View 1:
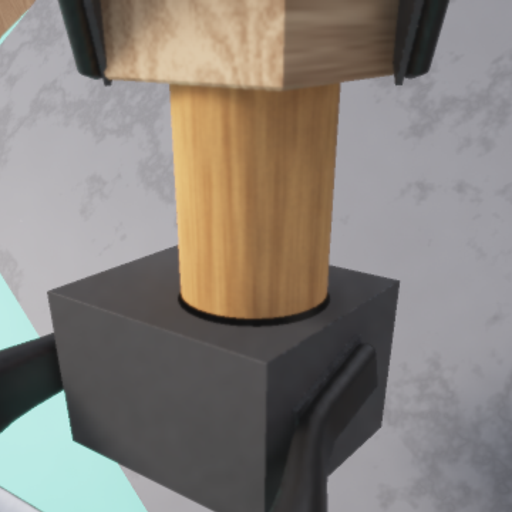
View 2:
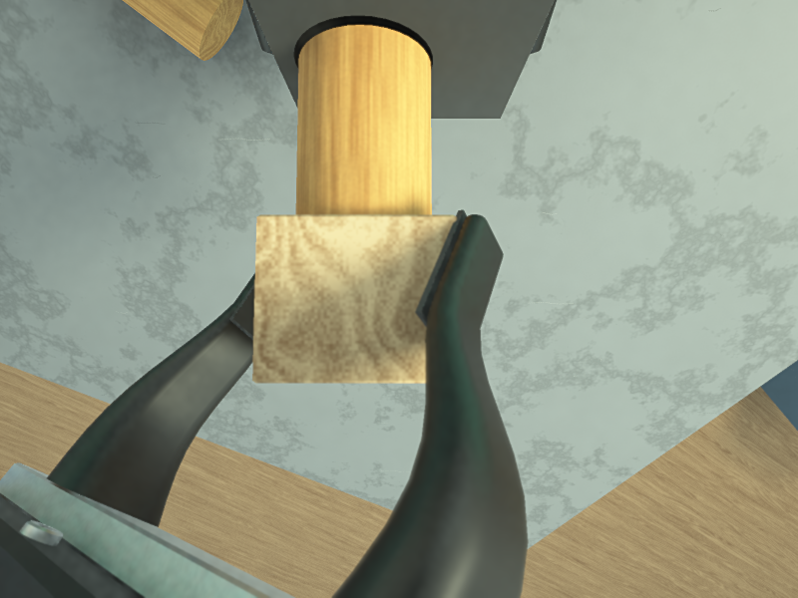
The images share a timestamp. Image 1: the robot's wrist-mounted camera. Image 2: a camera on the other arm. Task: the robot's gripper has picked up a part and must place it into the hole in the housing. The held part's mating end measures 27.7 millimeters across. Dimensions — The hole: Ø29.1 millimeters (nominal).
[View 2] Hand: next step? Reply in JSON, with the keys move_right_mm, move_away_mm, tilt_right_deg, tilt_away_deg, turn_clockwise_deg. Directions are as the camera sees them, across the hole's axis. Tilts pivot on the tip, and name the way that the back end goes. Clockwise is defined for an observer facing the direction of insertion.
{"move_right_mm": -0.3, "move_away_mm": -0.3, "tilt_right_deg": 0, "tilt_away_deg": 0, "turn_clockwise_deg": 0}
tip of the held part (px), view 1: [254, 289]
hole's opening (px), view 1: [253, 296]
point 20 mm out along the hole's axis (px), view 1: [254, 187]
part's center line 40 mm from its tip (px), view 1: [254, 47]
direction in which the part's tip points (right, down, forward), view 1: [0.00, 0.85, 0.53]
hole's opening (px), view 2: [364, 63]
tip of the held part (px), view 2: [365, 69]
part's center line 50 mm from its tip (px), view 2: [364, 304]
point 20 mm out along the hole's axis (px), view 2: [363, 155]
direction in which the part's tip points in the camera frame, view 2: [0.00, -1.00, 0.08]
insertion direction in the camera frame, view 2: [0.00, -1.00, 0.08]
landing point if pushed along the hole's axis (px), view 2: [365, 64]
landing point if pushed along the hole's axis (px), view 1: [254, 295]
